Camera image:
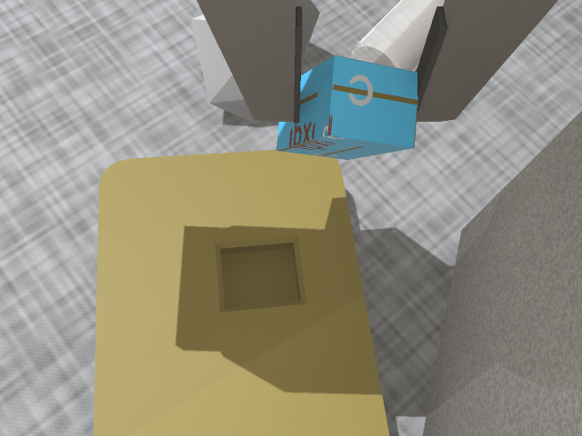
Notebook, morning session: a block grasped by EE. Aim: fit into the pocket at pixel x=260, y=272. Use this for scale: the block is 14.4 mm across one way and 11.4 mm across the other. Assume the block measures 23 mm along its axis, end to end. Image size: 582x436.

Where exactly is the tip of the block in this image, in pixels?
(314, 125)

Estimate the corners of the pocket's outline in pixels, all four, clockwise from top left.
(220, 246), (293, 240), (301, 299), (224, 307)

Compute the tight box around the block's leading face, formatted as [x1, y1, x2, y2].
[276, 88, 351, 160]

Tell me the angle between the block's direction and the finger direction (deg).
34

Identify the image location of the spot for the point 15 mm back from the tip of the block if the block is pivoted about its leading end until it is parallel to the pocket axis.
(326, 72)

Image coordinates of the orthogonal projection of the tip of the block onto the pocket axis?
(265, 219)

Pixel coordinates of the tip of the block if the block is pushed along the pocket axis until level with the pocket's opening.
(298, 195)

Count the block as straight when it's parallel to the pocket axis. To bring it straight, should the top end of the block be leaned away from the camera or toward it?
Lean it 22 degrees away from the camera.

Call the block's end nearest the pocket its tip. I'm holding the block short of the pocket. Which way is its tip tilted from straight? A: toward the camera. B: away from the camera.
B

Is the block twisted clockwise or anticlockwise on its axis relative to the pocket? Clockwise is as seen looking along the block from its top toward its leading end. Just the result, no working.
clockwise

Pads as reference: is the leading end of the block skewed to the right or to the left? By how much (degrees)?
20 degrees left

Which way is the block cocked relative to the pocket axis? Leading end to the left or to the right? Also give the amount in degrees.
20 degrees left

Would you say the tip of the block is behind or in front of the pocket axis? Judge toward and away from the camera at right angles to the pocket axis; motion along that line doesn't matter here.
behind
